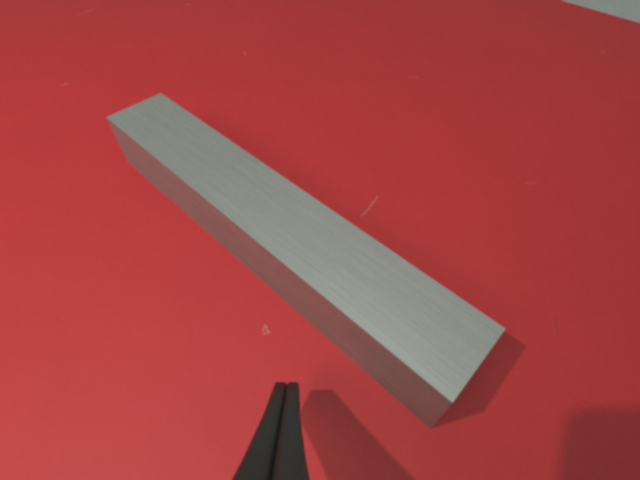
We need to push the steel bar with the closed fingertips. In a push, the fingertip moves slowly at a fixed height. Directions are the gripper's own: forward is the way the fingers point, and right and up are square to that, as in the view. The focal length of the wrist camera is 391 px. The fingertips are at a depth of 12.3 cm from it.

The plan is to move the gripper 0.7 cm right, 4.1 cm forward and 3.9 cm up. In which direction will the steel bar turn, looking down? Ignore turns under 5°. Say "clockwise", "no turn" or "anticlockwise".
anticlockwise
